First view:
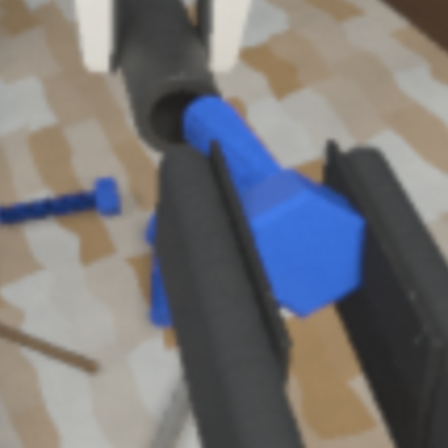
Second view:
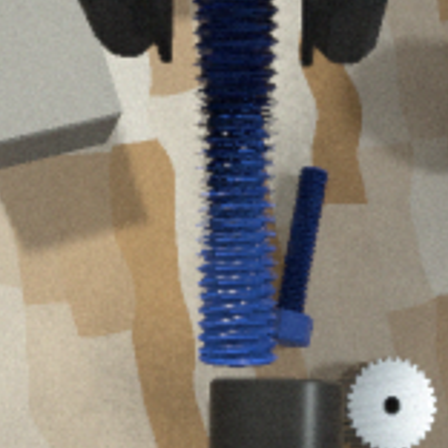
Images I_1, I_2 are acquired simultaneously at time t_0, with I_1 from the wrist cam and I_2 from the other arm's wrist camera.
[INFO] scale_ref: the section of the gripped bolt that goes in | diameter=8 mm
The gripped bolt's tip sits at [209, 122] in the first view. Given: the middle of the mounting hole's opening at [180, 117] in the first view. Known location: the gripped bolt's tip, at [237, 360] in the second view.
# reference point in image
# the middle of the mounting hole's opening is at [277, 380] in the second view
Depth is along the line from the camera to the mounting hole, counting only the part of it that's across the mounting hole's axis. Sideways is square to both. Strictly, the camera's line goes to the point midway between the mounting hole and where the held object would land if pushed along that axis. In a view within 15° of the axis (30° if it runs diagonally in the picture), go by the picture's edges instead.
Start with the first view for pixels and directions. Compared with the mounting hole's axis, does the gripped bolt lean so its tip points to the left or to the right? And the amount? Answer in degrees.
Left, 6°

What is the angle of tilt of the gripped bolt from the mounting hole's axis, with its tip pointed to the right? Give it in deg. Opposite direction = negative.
-6

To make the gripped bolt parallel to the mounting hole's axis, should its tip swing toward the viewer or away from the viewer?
Toward

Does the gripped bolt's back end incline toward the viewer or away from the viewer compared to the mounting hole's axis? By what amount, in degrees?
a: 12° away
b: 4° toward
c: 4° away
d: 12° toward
d

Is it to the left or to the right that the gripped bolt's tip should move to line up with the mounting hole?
Left

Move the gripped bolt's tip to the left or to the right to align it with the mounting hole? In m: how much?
Left, 0.0038 m
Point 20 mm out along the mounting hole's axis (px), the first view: [205, 196]
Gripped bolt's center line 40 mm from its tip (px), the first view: [288, 231]
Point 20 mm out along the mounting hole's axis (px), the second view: [282, 175]
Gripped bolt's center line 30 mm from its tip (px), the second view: [236, 31]
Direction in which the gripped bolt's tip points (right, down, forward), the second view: [-0.01, 0.96, 0.28]
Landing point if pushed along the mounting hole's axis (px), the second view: [236, 379]
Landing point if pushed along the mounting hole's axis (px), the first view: [207, 116]

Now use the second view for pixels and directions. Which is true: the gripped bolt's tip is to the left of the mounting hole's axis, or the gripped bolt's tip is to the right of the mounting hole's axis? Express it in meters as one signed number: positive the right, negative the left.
-0.0040

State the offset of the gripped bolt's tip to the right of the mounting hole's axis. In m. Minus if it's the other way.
-0.0040
